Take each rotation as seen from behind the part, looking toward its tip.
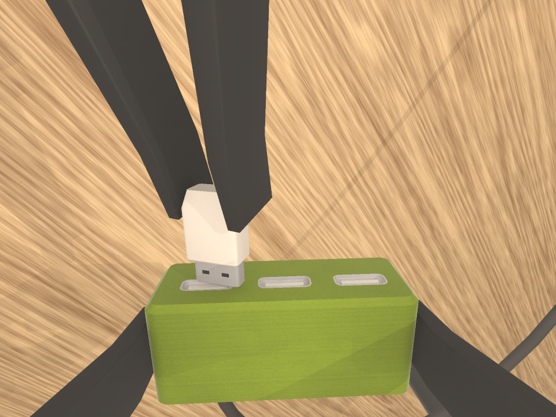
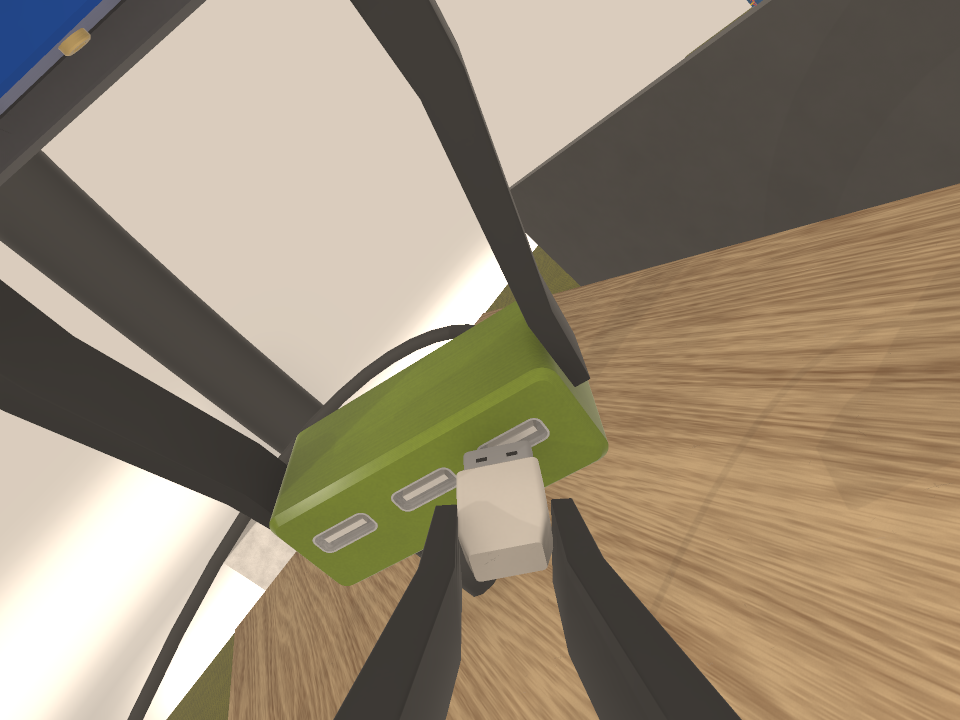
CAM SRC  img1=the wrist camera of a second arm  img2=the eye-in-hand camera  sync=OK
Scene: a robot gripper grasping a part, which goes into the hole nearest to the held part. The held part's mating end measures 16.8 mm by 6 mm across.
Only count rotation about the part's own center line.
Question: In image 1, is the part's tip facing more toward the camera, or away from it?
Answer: Away

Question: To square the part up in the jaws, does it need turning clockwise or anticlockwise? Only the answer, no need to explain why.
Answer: Clockwise
